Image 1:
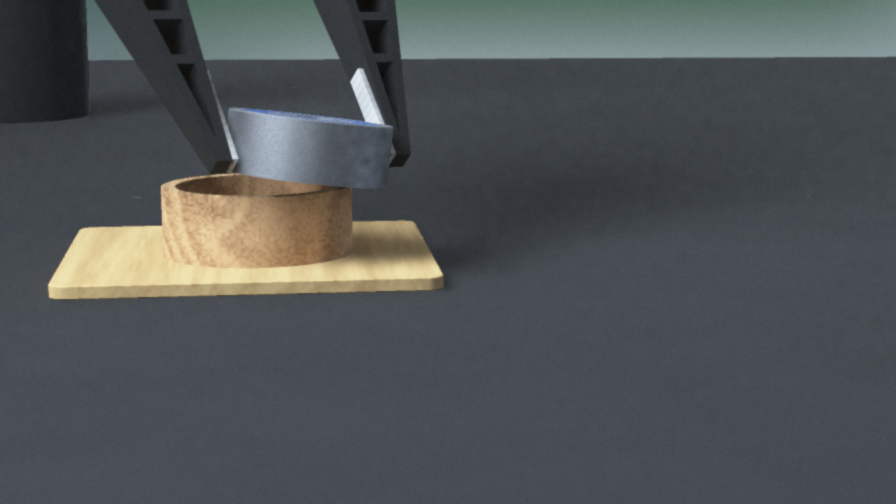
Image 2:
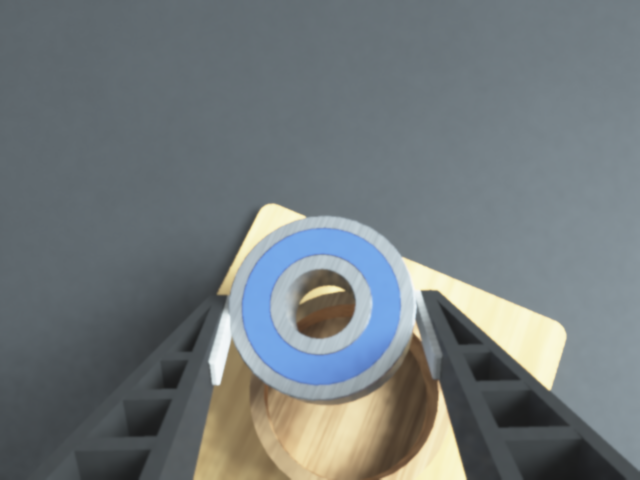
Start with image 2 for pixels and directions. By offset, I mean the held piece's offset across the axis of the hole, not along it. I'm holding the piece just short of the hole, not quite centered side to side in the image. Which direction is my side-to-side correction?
Rightward.
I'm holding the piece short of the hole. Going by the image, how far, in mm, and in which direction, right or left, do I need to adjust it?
5.6 mm, right
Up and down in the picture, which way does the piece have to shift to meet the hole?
Down
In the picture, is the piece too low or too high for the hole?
It's too high in the picture.
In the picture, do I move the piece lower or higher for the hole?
Move it lower in the picture.
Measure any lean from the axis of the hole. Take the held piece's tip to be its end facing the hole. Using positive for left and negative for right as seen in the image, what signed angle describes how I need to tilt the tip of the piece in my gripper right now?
8.3°
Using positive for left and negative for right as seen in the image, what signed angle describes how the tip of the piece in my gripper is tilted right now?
-8.3°
